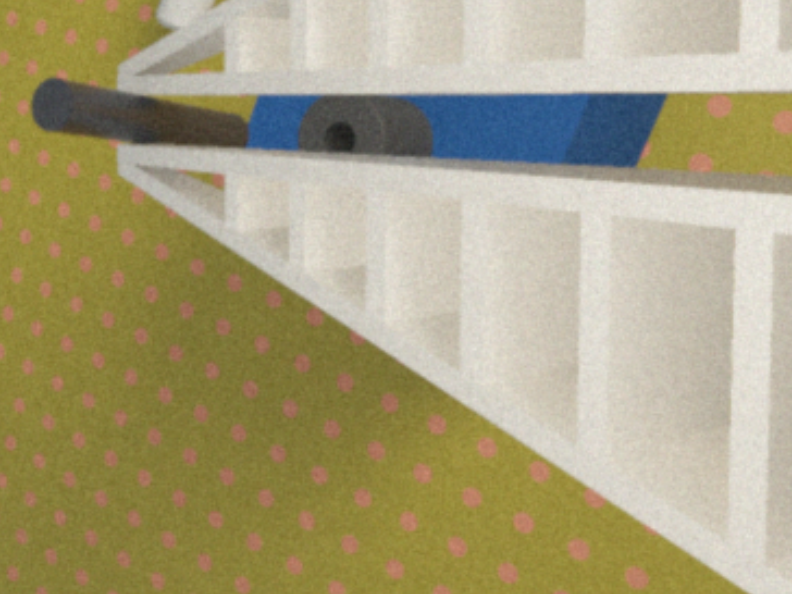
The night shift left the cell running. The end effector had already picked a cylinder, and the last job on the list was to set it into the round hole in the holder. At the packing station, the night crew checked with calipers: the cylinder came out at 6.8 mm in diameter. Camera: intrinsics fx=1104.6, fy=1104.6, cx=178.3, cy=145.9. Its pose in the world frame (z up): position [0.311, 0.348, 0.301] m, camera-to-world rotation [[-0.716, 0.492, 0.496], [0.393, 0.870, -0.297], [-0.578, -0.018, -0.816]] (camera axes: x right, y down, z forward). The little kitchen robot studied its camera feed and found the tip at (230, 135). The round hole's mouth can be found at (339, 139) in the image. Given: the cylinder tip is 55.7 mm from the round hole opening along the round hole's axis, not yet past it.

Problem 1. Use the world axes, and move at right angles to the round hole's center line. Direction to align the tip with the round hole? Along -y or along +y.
-y
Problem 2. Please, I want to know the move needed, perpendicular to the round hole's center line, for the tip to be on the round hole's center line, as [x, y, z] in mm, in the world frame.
[7.8, -5.2, 0.0]
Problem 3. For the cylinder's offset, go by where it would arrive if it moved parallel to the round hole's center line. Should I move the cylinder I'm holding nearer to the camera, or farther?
I should move it farther.
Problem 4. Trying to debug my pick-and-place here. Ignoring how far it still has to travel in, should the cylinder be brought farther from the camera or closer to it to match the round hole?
Farther
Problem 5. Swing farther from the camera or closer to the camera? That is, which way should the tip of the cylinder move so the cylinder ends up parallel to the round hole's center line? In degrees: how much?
Closer, 2°
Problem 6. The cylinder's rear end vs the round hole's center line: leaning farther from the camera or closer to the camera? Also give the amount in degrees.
Closer, 2°
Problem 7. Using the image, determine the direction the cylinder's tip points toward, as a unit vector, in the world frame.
[0.06, 0.04, -1.00]
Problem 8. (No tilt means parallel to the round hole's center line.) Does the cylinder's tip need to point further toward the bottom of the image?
No
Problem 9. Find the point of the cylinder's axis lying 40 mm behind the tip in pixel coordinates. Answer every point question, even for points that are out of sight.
(70, 107)
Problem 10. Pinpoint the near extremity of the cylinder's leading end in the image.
(249, 136)
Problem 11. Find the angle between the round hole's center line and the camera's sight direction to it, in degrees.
27°
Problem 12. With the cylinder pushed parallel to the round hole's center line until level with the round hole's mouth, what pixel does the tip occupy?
(382, 142)
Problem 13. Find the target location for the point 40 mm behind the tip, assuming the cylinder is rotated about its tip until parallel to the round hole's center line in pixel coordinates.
(62, 126)
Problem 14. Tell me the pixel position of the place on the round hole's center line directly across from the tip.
(182, 131)
